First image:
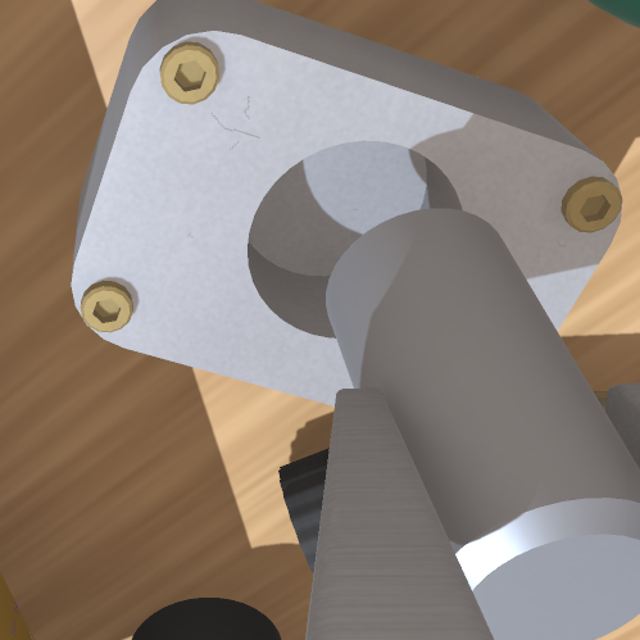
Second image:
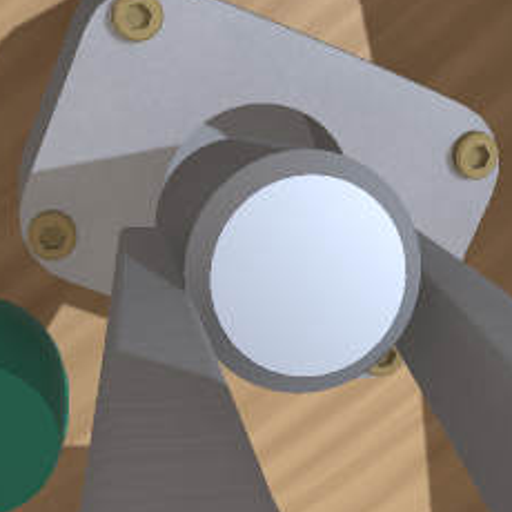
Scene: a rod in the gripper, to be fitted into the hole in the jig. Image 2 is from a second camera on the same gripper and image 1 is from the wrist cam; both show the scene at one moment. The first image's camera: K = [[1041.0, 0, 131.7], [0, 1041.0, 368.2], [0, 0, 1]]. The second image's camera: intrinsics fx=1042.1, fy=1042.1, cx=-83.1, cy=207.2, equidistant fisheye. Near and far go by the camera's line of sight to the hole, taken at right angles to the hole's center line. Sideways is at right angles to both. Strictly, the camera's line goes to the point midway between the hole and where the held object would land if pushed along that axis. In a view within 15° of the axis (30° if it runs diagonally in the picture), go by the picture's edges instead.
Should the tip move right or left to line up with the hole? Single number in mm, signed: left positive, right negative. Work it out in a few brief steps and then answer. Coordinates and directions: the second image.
Tip at [236, 221], hole at [258, 201]
Gap along the axis ≈ 8.8 mm
Pushed straight in, it lands at [223, 202]
Its miss has a component of 34.7 px left
Scale that way ≈ 7.28 px/mm
Offset = 34.7 / 7.28 = 4.8 mm
Answer: -4.8
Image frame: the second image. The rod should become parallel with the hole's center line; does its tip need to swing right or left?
left
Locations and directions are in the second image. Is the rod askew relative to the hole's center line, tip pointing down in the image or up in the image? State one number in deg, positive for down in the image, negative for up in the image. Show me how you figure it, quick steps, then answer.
Tip at [236, 221]
30 mm back along its center line: [279, 253]
If it were straight, that would be at [295, 311]
The difference has a component of 55.9 px up in the image
At about 9.81 px/mm, that's 55.9 / 9.81 = 5.7 mm
Its tail end leans asin(5.7 / 30) = 11° that way, so its tip points down in the image
Answer: 11
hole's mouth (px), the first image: [355, 245]
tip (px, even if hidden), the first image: [411, 274]
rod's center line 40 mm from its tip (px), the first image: [541, 553]
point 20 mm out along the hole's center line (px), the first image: [391, 324]
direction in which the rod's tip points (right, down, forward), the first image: [-0.08, -0.67, 0.74]
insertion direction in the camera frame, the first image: [-0.01, -0.52, 0.85]
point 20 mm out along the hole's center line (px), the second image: [295, 249]
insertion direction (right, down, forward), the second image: [0.10, -0.28, 0.96]
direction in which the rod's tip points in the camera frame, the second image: [0.17, -0.09, 0.98]
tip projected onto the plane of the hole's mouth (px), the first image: [394, 242]
